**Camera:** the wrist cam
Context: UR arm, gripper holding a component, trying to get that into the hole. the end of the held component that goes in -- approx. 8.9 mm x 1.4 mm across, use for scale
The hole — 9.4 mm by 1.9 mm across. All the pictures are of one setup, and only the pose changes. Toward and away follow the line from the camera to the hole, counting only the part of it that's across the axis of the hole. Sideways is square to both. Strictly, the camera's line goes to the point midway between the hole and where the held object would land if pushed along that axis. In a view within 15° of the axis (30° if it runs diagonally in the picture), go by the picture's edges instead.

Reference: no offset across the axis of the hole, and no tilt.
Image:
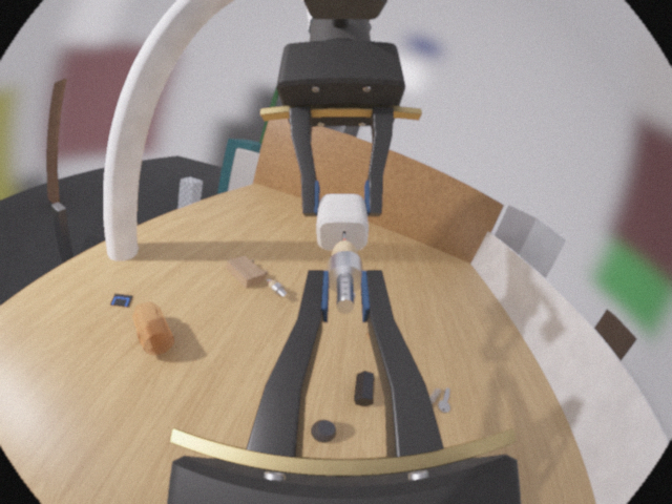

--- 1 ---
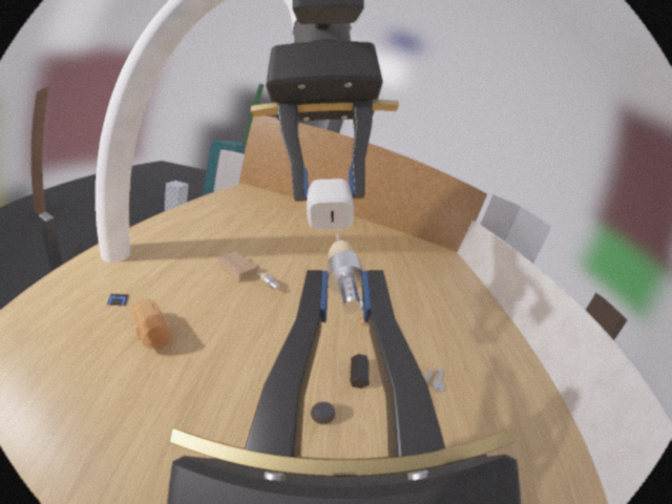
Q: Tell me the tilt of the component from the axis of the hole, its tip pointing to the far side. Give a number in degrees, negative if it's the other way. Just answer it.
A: -1
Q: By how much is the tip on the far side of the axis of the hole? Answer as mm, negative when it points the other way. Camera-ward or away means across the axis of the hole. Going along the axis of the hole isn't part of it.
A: 0.4
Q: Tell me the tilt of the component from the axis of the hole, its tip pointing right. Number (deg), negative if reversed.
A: -4
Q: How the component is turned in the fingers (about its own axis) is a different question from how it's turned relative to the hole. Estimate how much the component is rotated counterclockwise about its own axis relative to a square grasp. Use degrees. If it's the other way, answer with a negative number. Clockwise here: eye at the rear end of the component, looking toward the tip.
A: 0
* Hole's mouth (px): [332, 216]
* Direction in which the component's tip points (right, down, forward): [-0.12, -0.69, 0.72]

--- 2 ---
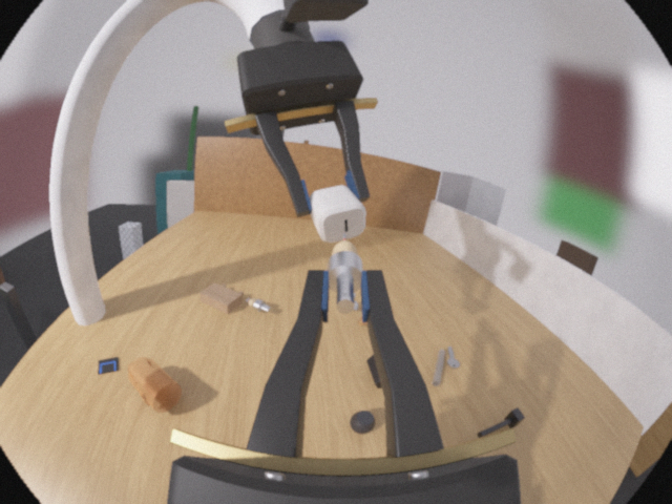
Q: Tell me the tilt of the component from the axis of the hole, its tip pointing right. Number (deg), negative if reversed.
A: 18
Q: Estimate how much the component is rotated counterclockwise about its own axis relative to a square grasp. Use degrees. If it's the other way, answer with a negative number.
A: 0
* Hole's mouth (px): [346, 225]
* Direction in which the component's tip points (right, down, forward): [0.02, -0.68, 0.73]

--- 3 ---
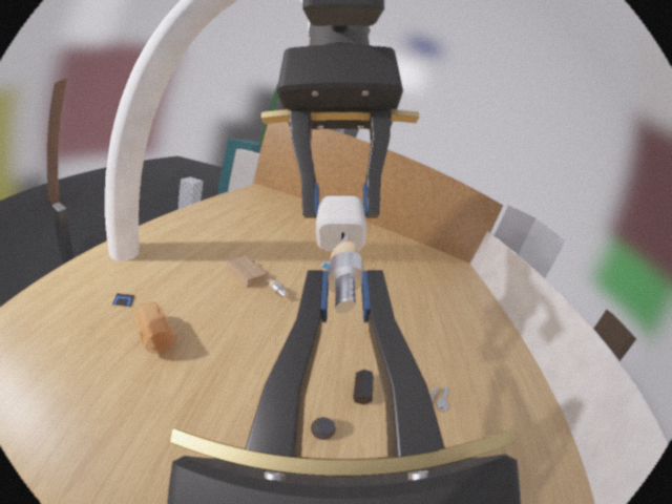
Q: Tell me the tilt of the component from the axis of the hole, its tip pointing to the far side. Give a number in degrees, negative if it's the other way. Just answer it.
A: 0
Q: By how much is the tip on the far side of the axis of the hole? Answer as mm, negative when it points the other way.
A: -3.3
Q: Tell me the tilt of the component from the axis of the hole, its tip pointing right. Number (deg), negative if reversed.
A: 0
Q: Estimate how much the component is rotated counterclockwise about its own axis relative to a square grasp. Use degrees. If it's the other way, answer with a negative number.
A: -31
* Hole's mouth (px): [343, 238]
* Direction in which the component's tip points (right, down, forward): [0.02, -0.68, 0.73]
